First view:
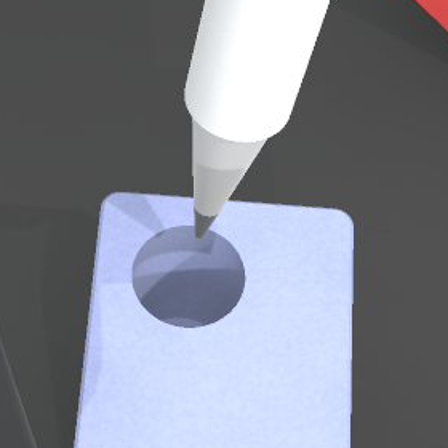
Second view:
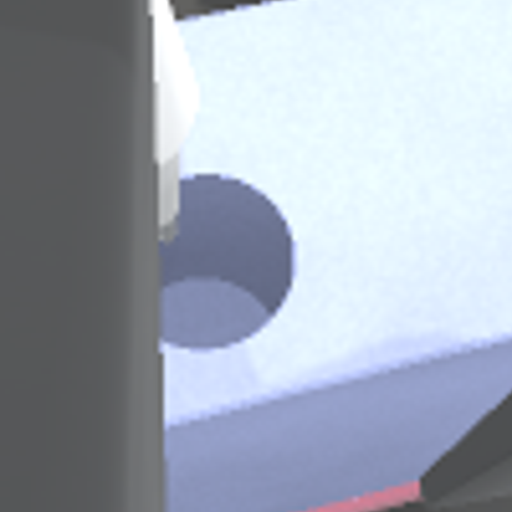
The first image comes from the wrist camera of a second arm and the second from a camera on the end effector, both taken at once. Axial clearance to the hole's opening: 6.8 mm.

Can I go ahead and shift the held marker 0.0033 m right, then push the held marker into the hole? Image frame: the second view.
No. Swing the held marker's tail end 9° right and 4° to the near side, pivoting on its leading end. Then make that move, and guide it straight in.
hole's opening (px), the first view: [188, 275]
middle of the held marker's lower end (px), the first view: [199, 234]
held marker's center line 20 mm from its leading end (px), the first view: [225, 144]
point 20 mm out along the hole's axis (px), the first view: [196, 207]
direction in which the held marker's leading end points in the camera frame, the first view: [-0.10, 0.52, 0.85]
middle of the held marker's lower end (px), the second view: [167, 236]
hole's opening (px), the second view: [204, 260]
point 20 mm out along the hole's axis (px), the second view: [208, 190]
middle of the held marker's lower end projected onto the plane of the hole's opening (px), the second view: [167, 259]
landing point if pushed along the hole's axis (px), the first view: [196, 256]

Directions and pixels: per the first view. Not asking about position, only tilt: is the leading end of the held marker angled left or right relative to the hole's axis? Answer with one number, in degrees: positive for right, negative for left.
-5

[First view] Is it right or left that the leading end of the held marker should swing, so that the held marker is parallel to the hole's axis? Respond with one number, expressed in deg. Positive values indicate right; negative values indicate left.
5

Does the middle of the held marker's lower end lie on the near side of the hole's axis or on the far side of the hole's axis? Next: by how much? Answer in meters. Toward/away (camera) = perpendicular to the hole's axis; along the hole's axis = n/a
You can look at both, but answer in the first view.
0.0032 m to the far side

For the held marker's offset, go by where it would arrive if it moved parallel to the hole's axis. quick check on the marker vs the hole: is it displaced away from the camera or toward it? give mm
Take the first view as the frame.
away from the camera, 3.2 mm
